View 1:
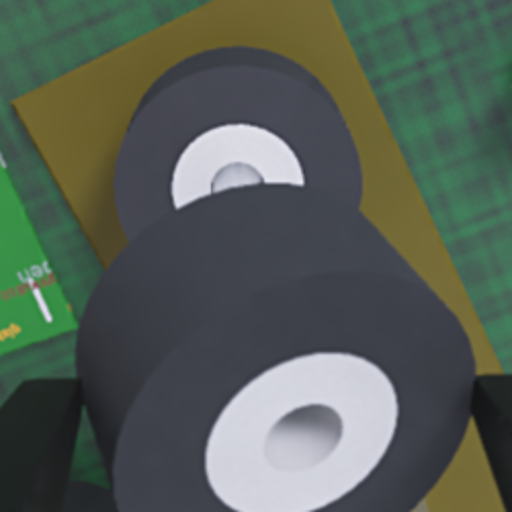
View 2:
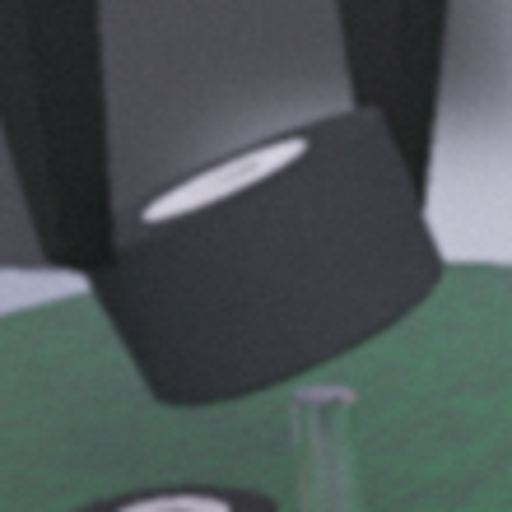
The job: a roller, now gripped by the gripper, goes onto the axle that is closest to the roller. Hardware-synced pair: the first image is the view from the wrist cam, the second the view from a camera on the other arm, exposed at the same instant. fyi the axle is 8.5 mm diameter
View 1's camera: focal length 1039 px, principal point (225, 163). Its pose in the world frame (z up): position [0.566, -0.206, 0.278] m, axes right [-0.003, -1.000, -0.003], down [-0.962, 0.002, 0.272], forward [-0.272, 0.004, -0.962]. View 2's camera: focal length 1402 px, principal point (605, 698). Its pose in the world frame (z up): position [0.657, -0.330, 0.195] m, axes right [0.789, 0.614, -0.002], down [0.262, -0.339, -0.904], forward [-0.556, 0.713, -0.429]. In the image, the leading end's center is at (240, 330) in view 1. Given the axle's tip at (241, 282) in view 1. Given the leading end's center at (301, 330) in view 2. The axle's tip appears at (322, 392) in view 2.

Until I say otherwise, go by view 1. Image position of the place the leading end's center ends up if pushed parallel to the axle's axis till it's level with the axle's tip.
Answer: (240, 305)
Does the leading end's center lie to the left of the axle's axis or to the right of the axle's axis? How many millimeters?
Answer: 0 mm
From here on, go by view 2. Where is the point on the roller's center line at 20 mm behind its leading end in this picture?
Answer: (226, 182)
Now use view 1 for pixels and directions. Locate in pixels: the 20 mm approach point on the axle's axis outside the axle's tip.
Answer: (243, 351)
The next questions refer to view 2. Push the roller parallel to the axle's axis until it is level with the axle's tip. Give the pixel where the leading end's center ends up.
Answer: (306, 388)
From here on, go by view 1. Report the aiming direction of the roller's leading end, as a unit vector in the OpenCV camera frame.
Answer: [-0.32, -0.44, 0.84]
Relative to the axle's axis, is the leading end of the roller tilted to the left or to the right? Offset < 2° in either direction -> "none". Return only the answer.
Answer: left
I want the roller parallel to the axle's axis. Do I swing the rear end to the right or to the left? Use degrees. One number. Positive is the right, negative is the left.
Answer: -18.4
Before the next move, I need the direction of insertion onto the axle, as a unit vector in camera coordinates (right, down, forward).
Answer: [0.00, -0.27, 0.96]
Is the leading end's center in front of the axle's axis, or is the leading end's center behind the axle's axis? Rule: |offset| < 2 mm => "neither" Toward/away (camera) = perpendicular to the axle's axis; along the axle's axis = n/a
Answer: behind
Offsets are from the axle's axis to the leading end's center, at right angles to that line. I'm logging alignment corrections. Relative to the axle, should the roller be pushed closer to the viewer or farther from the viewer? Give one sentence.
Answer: It should be pushed closer to the viewer.
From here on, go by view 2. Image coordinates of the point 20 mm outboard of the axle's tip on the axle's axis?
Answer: (308, 233)
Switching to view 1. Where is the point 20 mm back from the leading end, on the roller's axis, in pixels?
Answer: (302, 436)
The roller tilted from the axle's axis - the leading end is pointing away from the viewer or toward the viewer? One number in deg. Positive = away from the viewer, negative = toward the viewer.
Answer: -12.2
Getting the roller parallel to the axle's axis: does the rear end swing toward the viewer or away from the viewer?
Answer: toward
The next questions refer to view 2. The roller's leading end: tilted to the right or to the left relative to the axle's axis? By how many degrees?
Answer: right, 21.7°
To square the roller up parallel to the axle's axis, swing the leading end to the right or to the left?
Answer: left
